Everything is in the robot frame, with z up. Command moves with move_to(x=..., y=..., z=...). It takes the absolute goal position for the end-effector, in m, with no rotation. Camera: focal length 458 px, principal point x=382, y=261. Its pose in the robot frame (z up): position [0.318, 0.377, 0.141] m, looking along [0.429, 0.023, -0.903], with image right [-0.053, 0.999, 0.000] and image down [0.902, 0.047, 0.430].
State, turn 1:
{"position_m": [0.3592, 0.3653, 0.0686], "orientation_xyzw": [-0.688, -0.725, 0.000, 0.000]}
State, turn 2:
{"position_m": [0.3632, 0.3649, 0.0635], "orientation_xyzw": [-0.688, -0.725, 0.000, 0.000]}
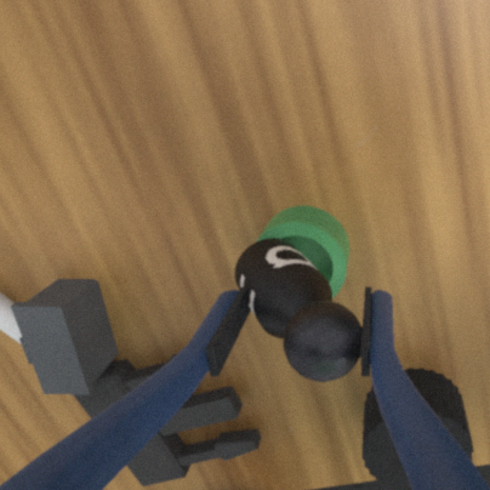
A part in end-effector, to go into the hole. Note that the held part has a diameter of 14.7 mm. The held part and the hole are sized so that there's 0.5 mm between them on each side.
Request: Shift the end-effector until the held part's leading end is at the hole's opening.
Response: move_to(x=0.3651, y=0.3704, z=0.0584)

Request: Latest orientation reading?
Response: [-0.688, -0.725, 0.000, 0.000]

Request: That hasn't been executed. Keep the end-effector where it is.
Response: move_to(x=0.3632, y=0.3649, z=0.0635)

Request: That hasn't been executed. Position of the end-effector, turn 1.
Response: [0.3592, 0.3653, 0.0686]
